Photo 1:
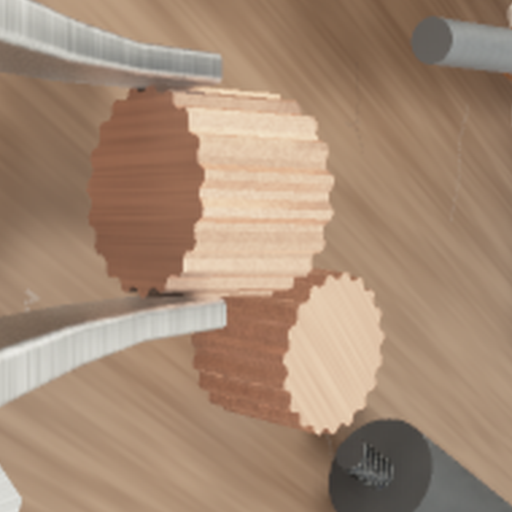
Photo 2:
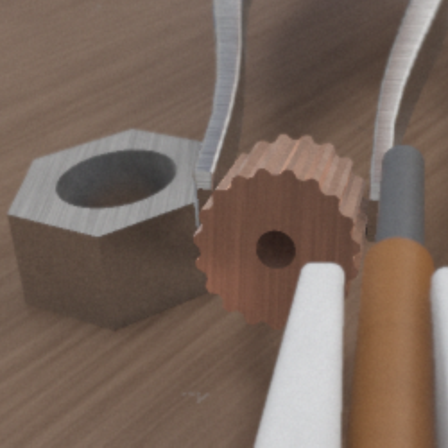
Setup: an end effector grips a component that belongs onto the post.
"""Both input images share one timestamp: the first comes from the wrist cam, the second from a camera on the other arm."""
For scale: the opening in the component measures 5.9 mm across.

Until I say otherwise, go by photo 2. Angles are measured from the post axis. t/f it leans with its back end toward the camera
false

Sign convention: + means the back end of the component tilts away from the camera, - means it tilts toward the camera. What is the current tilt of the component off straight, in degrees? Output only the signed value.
+13

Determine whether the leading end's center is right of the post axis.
No

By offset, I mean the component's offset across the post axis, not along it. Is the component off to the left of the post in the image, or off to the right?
It's off to the left.

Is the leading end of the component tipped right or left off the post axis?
Left

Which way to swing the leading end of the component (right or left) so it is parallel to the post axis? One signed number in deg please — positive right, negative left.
+4

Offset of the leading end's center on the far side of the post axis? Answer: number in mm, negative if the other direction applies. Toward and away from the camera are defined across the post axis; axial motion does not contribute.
+22

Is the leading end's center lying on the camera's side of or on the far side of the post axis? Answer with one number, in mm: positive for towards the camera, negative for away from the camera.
-22
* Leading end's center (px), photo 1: (267, 194)
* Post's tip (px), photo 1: (431, 40)
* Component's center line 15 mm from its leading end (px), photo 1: (167, 191)
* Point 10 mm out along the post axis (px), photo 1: (384, 34)
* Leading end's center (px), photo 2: (275, 249)
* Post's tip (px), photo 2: (403, 163)
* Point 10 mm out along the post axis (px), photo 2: (404, 127)
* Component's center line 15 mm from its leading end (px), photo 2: (292, 214)
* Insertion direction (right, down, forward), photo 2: [-0.11, 0.37, -0.92]
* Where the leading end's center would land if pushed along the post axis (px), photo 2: (269, 277)
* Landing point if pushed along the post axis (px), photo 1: (299, 193)

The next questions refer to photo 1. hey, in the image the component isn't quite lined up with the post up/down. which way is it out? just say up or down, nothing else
down

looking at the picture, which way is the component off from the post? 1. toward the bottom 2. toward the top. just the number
1

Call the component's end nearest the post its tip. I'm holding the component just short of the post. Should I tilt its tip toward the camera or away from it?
Away from the camera.

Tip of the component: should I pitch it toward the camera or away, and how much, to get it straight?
Away, 13°
